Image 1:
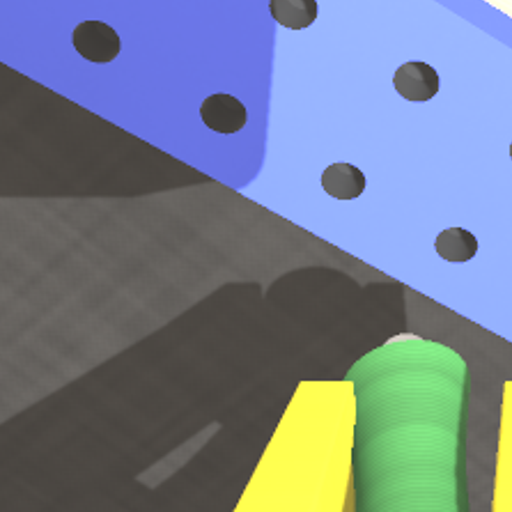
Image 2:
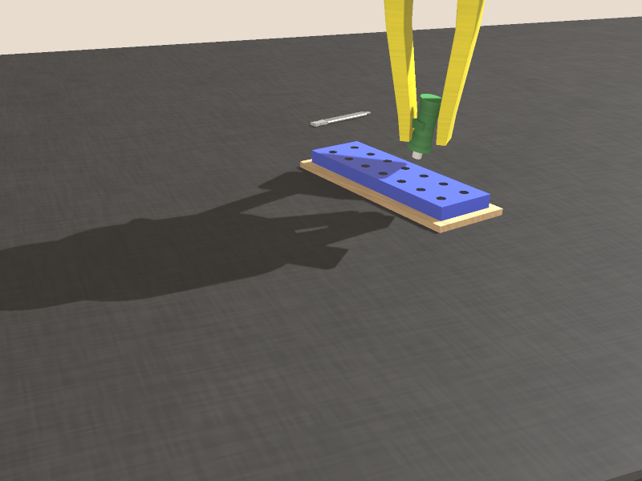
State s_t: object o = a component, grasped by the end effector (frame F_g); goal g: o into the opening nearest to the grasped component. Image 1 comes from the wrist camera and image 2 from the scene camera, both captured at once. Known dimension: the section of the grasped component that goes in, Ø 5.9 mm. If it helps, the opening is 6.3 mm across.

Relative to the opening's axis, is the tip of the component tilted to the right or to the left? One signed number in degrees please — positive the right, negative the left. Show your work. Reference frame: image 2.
Tip at (416, 157)
30 mm back along its center line: (429, 112)
If it were straight, that would be at (419, 109)
The difference has a component of 9.7 px to the right
At about 1.67 px/mm, that's 9.7 / 1.67 = 5.8 mm
Its tail end leans asin(5.8 / 30) = 11° that way, so its tip points to the left
Answer: -11
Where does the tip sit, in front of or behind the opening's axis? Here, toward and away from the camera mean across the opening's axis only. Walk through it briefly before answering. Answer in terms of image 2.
Image 2: tip at (416, 157), opening at (420, 189)
Image 1: tip at (404, 351), opening at (456, 245)
Let g be the gap along the axis, d the offset away from image 2's camera, and s the offset to the right in image 2
s ≈ -3.8 mm
In image 2 it looks 19.7 mm out along the axis: 0.94 g + 0.34 d = 19.7
In image 1 it looks 13.4 mm out along the axis: 0.62 g - 0.72 d - 0.31 s = 13.4
Solving: g = 20.7 mm, d = 0.8 mm
Answer: Behind
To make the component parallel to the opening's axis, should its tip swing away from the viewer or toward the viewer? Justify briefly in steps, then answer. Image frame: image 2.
If it were straight, the component would be seen about 72° from end-on
It's seen about 69° from end-on
Its tail end leans 72 - 69 = 3° toward the viewer, so its tip points away from the viewer
Answer: Toward
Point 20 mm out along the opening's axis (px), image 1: (436, 348)
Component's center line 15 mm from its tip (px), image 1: (409, 453)
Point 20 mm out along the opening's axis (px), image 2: (422, 159)
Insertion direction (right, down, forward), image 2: [-0.01, 0.92, 0.40]
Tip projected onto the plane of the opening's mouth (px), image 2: (414, 188)
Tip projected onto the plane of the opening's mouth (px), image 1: (428, 244)
